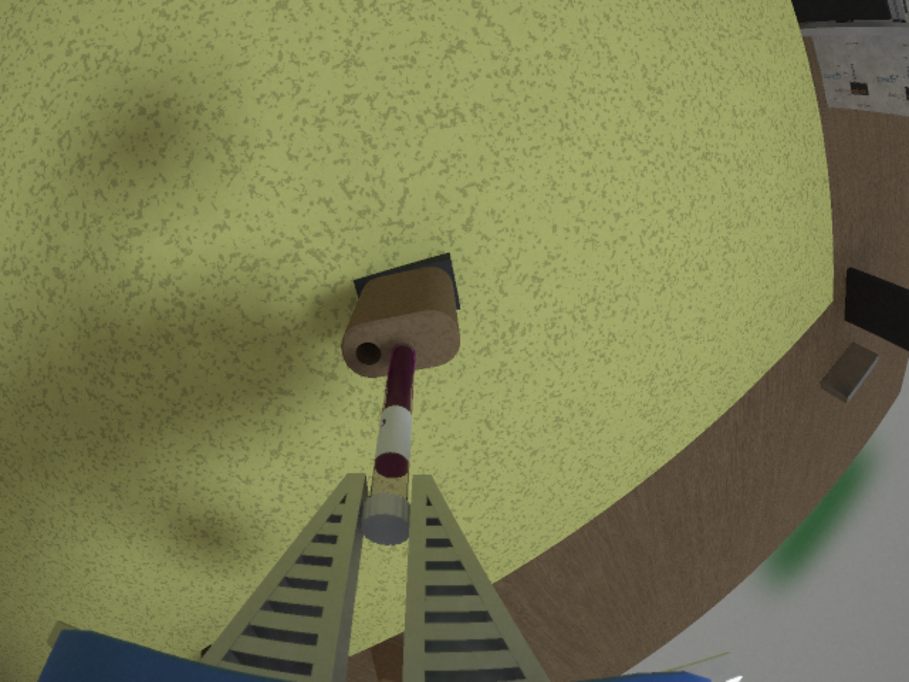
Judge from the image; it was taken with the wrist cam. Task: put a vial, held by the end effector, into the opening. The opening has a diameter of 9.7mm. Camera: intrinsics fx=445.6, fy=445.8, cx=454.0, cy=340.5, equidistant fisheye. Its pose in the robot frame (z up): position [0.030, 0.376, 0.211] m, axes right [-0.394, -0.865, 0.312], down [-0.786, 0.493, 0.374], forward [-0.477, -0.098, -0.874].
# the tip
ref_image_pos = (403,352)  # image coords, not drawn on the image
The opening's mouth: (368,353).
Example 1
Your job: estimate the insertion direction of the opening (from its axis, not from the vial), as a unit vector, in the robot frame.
[-0.06, -0.26, -0.96]
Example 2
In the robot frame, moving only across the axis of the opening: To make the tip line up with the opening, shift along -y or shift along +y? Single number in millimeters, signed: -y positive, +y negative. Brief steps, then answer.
Move right ≈ -12.8 mm, along [-0.60, -0.76, 0.25]
Move to the far side ≈ 5.0 mm, along [-0.80, 0.60, -0.11]
y: -12.8 × -0.76 + 5.0 × 0.6 = 12.7 mm
=> -12.7
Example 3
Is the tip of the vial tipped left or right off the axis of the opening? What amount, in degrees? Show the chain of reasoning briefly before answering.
Tip at (403,352)
50 mm back along its center line: (394,438)
If it were straight, that would be at (394,438)
The difference has a component of 0.3 px right
At about 3.67 px/mm, that's 0.3 / 3.67 = 0.1 mm
Its rear end leans asin(0.1 / 50) = 0° that way
=> 0°
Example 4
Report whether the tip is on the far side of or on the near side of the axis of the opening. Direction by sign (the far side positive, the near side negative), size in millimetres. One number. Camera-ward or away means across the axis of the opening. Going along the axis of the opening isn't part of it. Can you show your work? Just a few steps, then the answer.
Tip at (403,352), opening at (368,353)
Gap along the axis ≈ 3.3 mm
Pushed straight in, it lands at (403,348)
Its miss has a component of 11.7 px to the near side
Scale that way ≈ 2.35 px/mm
Offset = 11.7 / 2.35 = 5.0 mm
=> -5.0
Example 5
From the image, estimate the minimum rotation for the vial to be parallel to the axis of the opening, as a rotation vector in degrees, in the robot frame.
[0, 0, 0]
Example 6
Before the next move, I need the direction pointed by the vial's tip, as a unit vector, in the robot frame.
[-0.06, -0.26, -0.96]
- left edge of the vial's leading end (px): (392,350)
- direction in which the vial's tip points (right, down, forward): [-0.05, -0.44, 0.90]
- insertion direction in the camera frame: [-0.05, -0.44, 0.90]
